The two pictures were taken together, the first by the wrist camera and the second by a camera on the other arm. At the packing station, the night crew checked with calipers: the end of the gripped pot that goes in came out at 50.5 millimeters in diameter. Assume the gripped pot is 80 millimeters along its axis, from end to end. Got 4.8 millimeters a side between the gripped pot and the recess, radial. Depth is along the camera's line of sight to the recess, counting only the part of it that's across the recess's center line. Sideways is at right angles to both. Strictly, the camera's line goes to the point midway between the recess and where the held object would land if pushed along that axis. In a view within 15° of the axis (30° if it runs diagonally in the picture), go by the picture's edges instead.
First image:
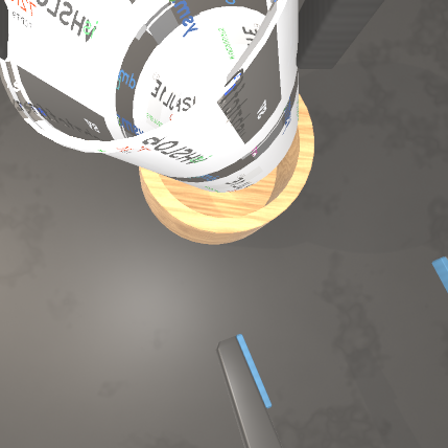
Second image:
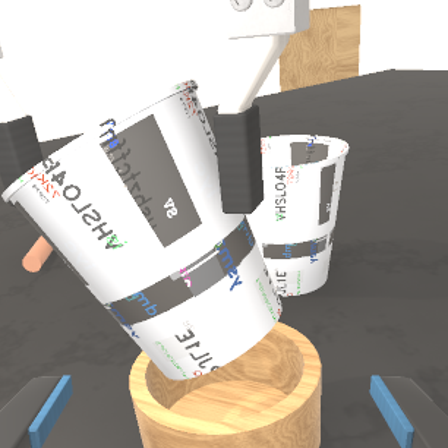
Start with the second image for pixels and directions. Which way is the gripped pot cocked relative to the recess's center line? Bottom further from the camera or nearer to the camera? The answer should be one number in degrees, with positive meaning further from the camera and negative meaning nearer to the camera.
-12
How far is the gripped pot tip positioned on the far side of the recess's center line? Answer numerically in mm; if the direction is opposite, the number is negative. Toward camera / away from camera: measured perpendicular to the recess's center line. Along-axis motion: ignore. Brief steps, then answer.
The second image: bottom at [221, 336], recess at [224, 364]
The first image: bottom at [228, 125], recess at [225, 143]
Let g be the gap along the axis, d the offset away from the second image's camera, and s the offset to the right in the second image
s ≈ 0.3 mm
In the second image it looks 10.6 mm out along the axis: 0.8 g + 0.6 d = 10.6
In the first image it looks -1.7 mm across the axis (right is positive): -0.74 d + 0.67 s = -1.7
Solving: g = 11.3 mm, d = 2.6 mm
Answer: 2.6
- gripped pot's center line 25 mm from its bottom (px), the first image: [207, 95]
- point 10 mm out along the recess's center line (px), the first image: [230, 133]
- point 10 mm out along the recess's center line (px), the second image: [221, 343]
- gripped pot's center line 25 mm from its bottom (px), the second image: [186, 280]
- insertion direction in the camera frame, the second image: [0.10, 0.86, 0.50]
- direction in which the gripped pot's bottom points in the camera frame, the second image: [0.50, 0.82, 0.29]
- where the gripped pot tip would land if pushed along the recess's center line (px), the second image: [224, 360]
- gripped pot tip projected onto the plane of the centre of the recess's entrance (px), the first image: [223, 137]
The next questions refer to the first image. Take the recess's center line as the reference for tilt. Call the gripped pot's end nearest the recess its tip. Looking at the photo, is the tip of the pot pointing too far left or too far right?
It's pointing too far right.
